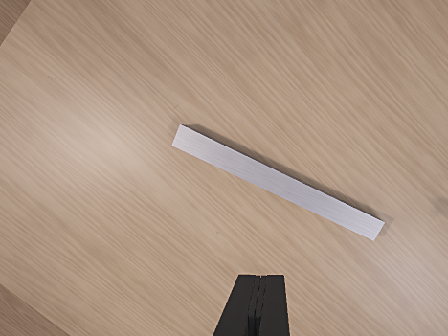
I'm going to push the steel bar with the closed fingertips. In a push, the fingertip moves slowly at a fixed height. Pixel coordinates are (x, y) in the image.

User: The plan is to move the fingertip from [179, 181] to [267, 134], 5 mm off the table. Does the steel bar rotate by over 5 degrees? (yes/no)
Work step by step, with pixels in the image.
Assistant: In the image, it goes mostly right.
The center of mass is at [281, 183].
The push's line passes above the center of mass.
Pushing right, above the center of mass, turns it clockwise.
Answer: yes
